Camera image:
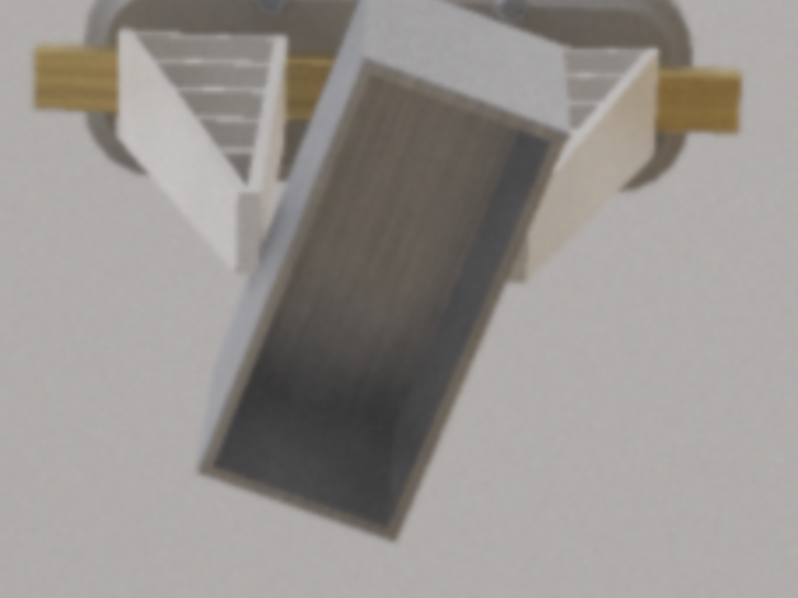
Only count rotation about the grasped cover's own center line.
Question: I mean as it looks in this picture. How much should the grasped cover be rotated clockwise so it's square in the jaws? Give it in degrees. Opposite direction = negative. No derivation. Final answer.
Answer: -19
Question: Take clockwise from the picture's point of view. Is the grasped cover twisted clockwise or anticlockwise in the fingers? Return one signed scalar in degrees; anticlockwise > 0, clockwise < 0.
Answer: -19
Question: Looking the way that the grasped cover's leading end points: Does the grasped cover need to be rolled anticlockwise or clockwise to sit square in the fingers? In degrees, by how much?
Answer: clockwise, 19 degrees
